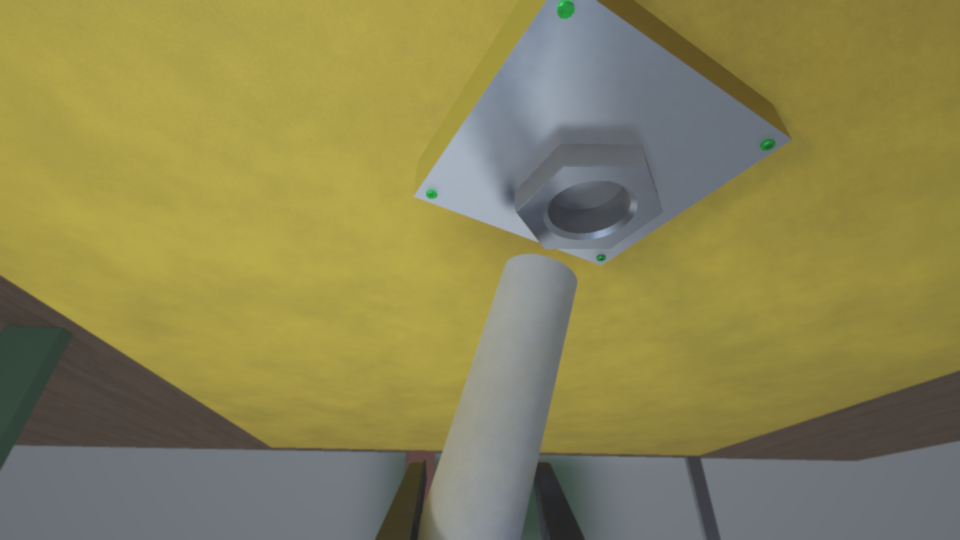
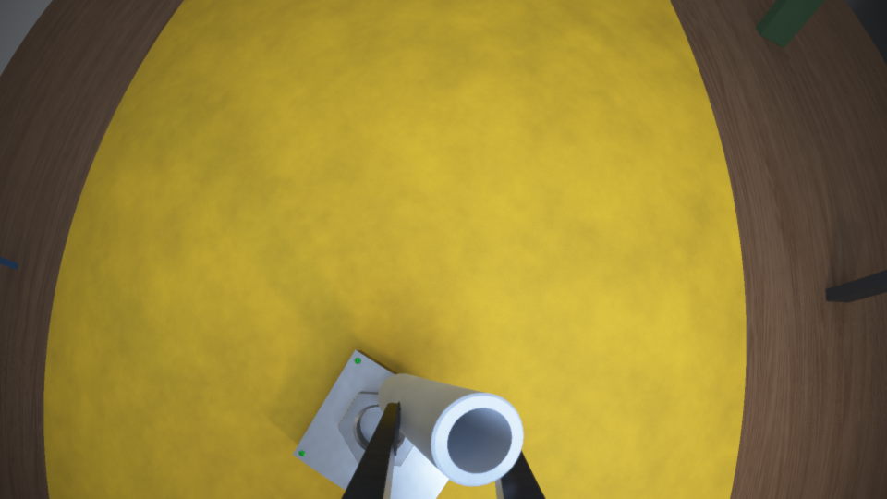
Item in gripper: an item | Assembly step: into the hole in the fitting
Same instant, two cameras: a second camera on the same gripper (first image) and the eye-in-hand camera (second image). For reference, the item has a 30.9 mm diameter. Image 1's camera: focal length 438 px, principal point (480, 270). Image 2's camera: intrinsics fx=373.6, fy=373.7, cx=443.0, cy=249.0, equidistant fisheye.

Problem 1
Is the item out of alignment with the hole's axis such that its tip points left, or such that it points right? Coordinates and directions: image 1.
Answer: right

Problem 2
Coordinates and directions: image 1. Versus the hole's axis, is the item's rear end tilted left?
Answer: yes

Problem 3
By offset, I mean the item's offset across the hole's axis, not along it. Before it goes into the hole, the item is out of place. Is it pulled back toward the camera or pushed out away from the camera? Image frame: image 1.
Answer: Pushed out

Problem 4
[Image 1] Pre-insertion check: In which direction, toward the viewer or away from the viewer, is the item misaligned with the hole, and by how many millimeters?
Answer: Away from the viewer, 19.7 mm

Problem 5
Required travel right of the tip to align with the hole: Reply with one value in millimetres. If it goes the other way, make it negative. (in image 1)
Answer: 22.3

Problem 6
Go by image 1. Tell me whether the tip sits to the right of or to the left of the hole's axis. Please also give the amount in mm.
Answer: 22.3 mm left

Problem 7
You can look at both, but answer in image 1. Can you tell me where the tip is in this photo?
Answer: (540, 276)

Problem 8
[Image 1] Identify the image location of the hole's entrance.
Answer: (589, 213)

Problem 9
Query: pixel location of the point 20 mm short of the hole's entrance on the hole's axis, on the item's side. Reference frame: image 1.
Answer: (596, 255)

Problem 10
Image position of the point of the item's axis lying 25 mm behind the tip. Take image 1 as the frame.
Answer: (525, 329)

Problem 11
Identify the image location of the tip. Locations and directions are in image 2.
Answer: (402, 398)

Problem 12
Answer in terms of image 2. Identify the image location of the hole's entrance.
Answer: (378, 430)

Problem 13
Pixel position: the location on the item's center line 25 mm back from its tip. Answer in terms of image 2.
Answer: (411, 403)

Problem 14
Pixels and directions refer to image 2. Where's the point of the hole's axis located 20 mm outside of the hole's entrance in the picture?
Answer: (373, 436)

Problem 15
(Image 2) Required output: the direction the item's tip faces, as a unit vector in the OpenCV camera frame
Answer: [-0.30, 0.27, 0.92]

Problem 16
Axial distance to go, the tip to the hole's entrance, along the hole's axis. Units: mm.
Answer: 14.0 mm

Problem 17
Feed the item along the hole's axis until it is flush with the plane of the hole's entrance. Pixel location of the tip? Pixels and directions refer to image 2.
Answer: (404, 395)

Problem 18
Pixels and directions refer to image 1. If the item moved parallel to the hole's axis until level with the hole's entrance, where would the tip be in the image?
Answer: (537, 249)

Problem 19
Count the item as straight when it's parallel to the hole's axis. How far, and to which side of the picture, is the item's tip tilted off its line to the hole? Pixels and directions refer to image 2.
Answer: 17° to the left

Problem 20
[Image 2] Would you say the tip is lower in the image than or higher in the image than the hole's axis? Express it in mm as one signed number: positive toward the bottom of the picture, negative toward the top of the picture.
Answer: -24.3
